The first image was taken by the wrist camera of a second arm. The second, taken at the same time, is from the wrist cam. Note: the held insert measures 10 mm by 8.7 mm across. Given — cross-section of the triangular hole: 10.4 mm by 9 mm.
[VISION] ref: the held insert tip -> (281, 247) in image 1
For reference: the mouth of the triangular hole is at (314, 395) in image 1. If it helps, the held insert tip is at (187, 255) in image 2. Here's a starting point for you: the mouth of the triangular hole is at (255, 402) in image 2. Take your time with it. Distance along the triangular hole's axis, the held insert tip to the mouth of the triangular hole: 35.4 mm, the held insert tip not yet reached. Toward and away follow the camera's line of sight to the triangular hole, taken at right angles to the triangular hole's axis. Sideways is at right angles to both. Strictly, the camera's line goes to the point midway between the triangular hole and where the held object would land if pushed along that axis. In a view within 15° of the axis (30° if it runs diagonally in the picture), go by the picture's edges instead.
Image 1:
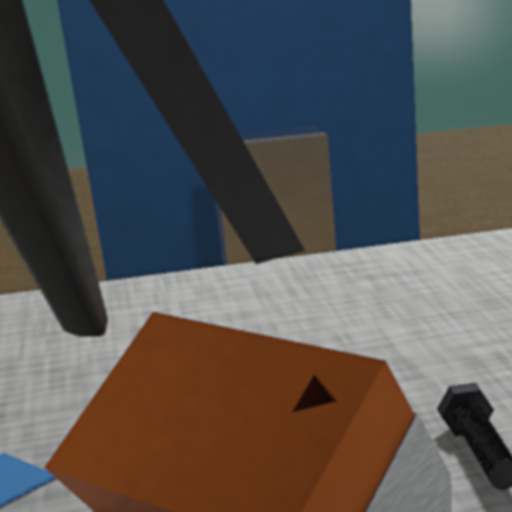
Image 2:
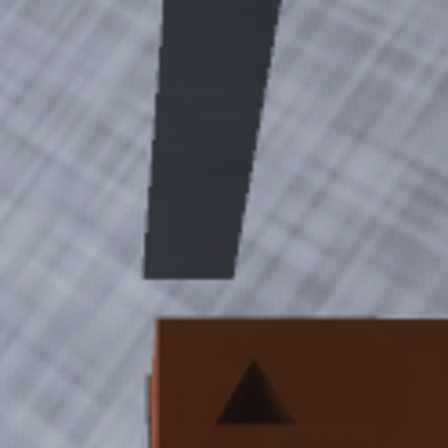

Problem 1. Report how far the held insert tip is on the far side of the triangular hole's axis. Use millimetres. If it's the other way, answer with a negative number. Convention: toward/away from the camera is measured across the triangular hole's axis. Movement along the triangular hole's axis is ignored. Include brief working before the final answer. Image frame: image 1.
Image 1: tip at (281, 247), triangular hole at (314, 395)
Image 2: tip at (187, 255), triangular hole at (255, 402)
Let g be the gap along the axis, d the offset away from image 1's camera, and s the offset to the right in image 1
s ≈ 10.1 mm
In image 1 it looks 26.7 mm out along the axis: 0.68 g + 0.73 d - 0.03 s = 26.7
In image 2 it looks 13.8 mm out along the axis: 0.38 g - 0.85 d + 0.35 s = 13.8
Solving: g = 35.6 mm, d = 3.8 mm
Answer: 3.8
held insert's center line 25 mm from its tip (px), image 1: (221, 146)
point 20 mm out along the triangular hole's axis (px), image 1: (275, 337)
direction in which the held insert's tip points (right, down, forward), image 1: [0.31, 0.57, 0.76]
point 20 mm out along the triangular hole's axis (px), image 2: (269, 337)
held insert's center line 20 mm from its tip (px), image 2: (197, 167)
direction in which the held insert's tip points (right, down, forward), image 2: [-0.05, 0.56, 0.83]
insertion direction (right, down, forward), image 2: [-0.05, 0.56, 0.83]
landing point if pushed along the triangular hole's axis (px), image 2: (172, 380)
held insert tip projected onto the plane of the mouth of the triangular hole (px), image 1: (347, 359)
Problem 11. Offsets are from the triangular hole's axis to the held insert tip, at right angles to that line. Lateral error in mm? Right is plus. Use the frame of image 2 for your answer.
-10.7 mm
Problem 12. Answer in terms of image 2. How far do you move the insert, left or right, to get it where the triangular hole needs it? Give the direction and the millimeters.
10.7 mm right
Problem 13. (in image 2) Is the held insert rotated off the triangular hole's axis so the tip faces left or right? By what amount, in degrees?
0 degrees
